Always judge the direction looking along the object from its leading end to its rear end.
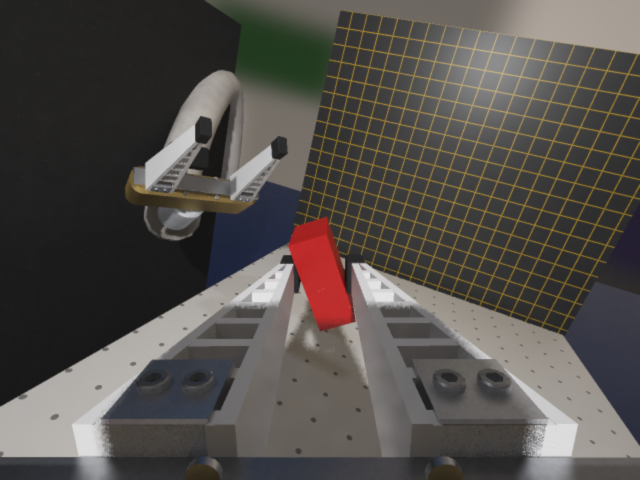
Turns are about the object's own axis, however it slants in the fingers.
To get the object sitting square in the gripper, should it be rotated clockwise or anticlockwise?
Anticlockwise
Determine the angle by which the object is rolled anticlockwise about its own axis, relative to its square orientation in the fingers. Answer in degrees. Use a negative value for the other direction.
-18
